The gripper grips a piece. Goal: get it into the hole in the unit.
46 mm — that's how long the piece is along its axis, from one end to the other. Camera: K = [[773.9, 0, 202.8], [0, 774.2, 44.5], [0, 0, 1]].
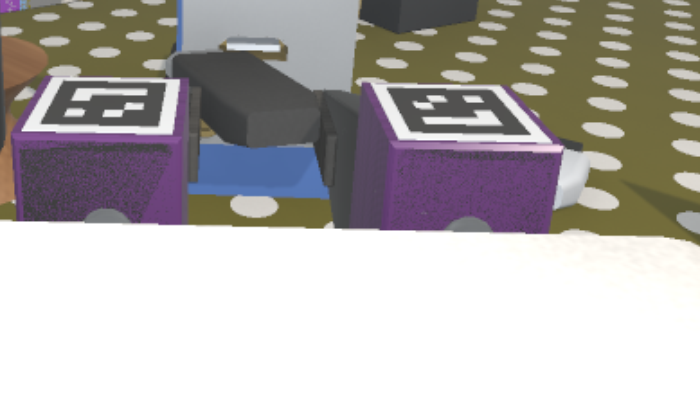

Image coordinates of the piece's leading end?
[197, 60]
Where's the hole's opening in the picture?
[253, 48]
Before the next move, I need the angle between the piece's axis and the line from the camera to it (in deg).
21.2
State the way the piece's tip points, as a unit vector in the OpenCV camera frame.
[-0.29, -0.20, 0.93]
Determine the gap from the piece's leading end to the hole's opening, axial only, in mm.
2
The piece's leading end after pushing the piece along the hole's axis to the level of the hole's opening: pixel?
[198, 56]
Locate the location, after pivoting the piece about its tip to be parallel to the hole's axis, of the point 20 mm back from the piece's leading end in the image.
[194, 97]
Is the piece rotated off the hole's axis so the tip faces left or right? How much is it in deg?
18.4 deg left
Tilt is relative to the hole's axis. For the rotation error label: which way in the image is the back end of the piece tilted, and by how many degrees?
Right, 18.4°
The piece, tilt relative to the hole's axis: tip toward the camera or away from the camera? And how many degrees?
5.8 deg away
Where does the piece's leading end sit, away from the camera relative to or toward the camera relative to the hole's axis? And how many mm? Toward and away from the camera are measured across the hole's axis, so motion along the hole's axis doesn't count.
2 mm away
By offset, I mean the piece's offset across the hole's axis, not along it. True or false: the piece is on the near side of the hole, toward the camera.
False
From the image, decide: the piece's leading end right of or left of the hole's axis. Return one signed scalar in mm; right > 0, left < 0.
-12
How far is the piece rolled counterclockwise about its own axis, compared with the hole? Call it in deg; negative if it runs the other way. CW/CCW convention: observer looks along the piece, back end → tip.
-0.1
